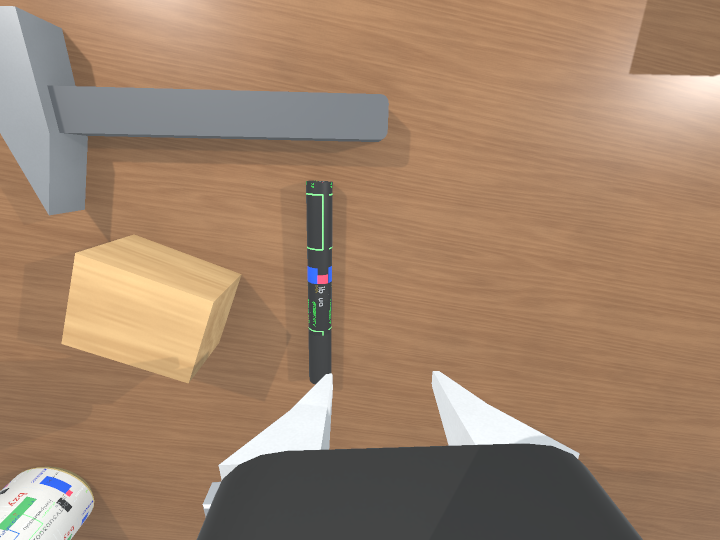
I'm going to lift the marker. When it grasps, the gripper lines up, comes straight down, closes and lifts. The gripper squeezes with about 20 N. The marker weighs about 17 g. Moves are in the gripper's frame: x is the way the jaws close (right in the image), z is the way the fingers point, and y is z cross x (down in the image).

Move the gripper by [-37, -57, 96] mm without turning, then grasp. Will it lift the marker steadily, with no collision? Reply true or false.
true
